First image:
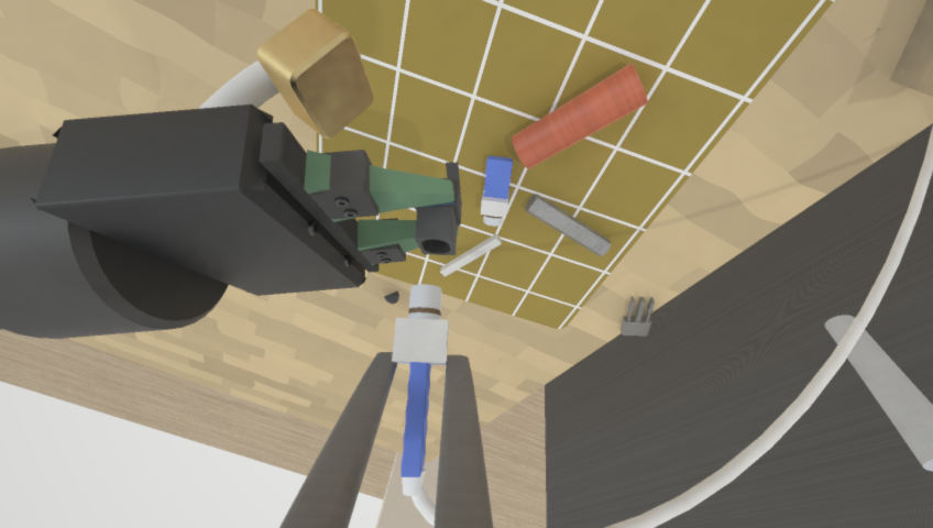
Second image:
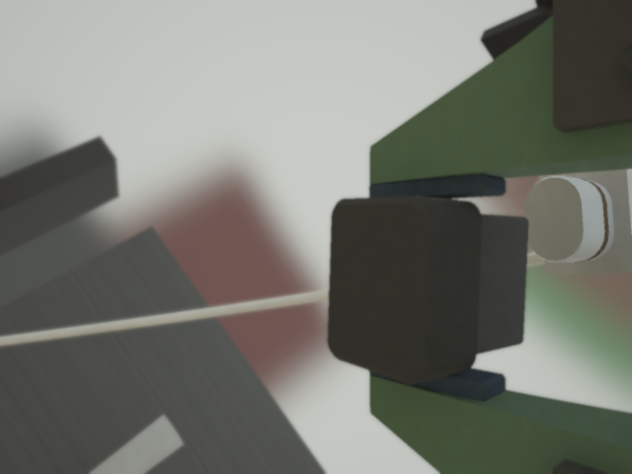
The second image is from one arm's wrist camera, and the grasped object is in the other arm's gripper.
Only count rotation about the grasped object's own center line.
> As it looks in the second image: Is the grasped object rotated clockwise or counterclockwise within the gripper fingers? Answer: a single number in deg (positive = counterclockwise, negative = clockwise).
0

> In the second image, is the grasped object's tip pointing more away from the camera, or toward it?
Toward
